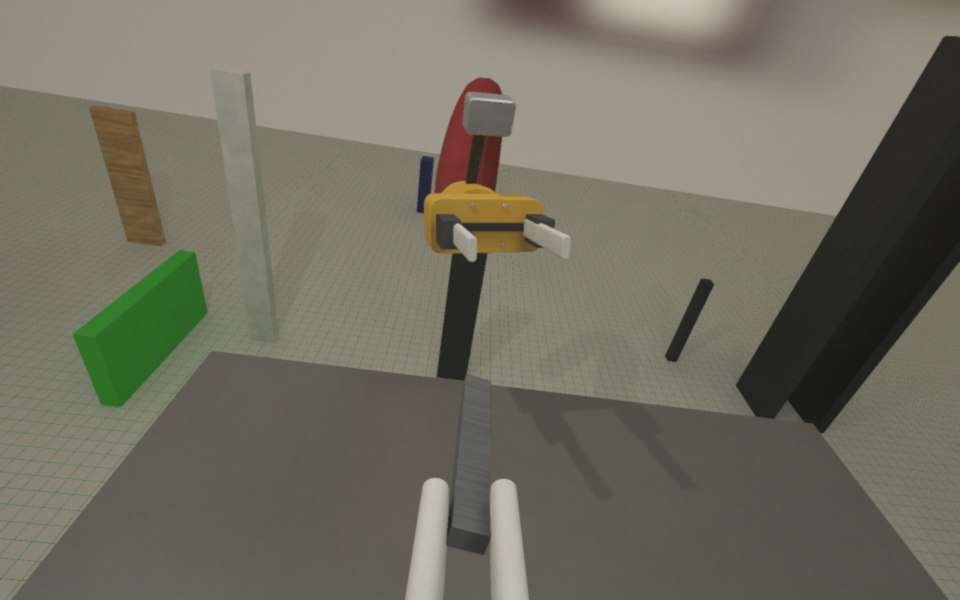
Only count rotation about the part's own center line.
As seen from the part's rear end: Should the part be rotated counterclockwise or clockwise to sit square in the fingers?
Counterclockwise
